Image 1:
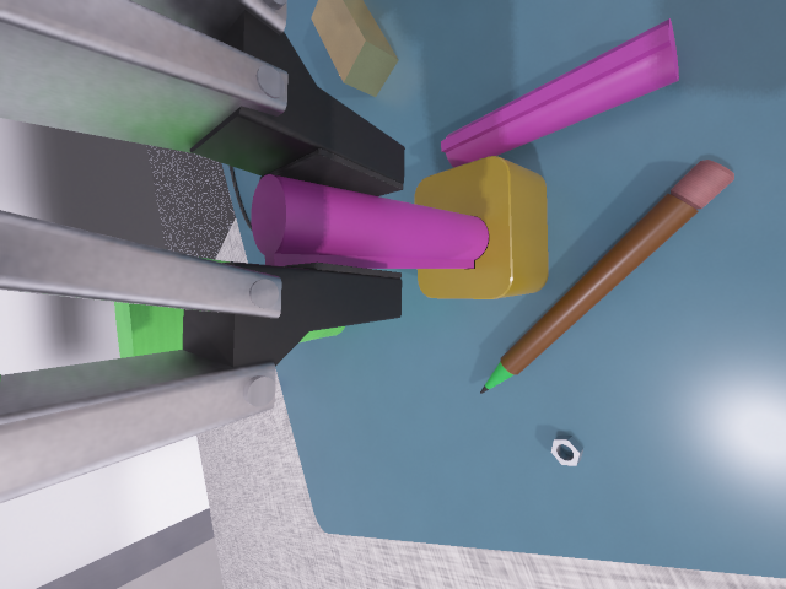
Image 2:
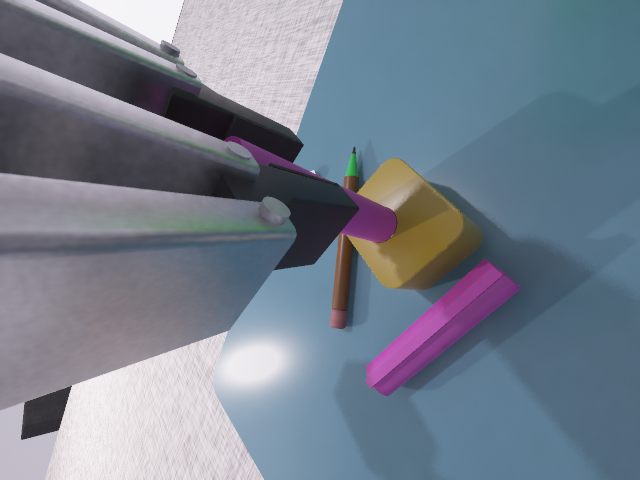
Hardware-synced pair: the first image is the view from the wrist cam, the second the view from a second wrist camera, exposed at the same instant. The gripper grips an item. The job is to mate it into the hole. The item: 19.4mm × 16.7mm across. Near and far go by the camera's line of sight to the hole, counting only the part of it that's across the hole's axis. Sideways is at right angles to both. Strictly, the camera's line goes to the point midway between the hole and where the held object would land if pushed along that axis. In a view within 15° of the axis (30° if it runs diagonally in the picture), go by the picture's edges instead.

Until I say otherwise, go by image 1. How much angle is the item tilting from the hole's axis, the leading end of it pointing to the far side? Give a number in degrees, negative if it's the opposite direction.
1
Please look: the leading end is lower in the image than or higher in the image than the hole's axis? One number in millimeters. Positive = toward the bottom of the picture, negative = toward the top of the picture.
-0.1
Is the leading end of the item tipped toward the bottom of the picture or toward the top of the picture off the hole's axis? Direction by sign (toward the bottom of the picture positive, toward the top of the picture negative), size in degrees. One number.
1
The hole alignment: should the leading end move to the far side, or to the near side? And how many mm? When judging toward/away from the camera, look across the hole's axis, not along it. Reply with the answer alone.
0.0 mm
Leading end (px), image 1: (468, 238)
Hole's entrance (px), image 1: (468, 238)
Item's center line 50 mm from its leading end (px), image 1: (365, 227)
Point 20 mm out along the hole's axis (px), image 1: (434, 236)
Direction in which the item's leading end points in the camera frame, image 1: [0.71, -0.06, 0.70]
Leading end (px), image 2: (379, 224)
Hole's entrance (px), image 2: (379, 224)
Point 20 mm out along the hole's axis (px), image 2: (355, 214)
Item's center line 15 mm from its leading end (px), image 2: (361, 218)
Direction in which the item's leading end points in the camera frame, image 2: [0.67, 0.14, 0.73]
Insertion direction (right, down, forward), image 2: [0.66, 0.16, 0.73]
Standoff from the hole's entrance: 0.4 mm
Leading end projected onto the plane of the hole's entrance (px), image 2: (380, 224)
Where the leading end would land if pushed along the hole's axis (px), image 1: (468, 238)
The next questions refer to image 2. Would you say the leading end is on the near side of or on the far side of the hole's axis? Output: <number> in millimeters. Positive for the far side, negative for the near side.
-0.1
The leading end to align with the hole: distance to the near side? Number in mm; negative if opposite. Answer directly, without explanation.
-0.1
